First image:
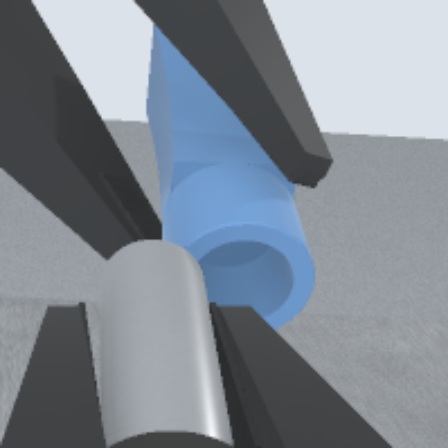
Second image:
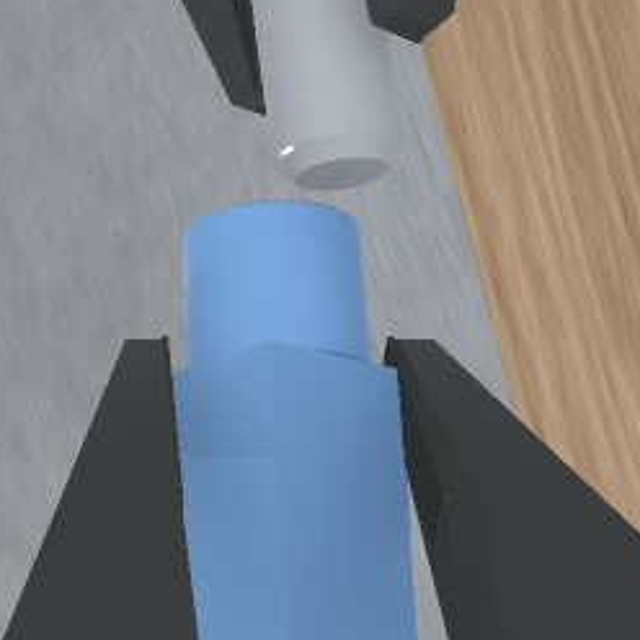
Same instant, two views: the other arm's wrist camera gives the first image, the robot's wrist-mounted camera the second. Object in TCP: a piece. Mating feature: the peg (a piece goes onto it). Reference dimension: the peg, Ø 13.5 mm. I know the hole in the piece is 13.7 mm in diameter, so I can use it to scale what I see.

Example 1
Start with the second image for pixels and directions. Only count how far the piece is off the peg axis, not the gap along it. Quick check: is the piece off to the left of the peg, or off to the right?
It's off to the left.
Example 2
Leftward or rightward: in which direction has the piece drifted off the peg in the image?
Leftward
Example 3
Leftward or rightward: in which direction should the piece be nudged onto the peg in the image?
Rightward
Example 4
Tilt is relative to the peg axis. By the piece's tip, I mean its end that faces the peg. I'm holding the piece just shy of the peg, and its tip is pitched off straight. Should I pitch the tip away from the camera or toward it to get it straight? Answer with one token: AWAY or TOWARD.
TOWARD
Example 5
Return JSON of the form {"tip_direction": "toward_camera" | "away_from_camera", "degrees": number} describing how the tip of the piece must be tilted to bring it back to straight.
{"tip_direction": "toward_camera", "degrees": 5}
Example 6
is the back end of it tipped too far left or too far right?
left
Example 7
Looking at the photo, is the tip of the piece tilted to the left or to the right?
To the right.
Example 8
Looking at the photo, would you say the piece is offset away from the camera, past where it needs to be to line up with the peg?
Yes
